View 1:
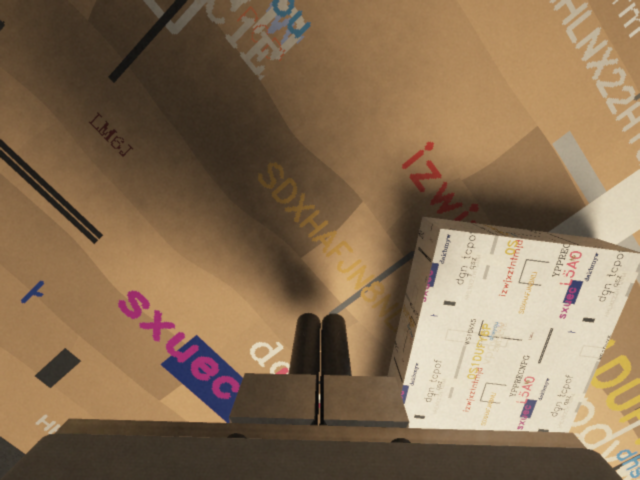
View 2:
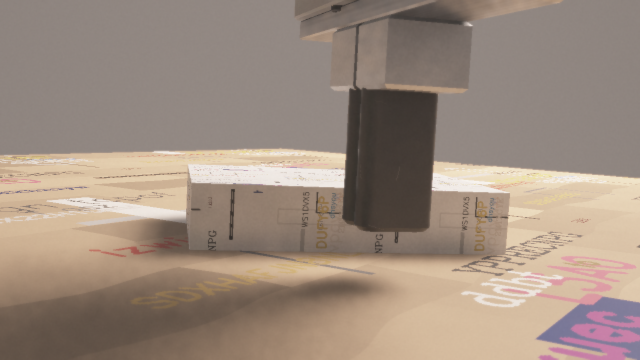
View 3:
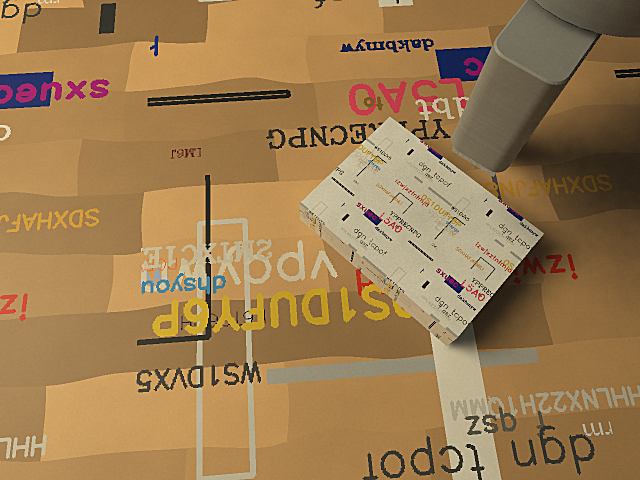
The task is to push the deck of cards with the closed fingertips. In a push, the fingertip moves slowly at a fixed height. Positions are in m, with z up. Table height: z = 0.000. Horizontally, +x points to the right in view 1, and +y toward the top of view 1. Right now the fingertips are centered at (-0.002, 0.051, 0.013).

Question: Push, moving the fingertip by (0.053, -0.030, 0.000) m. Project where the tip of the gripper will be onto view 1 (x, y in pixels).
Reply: (448, 399)

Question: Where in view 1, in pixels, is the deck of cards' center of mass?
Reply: (488, 350)

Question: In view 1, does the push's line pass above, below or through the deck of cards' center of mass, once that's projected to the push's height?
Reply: Below it

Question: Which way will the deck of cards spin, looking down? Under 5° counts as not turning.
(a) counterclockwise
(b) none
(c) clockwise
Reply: a
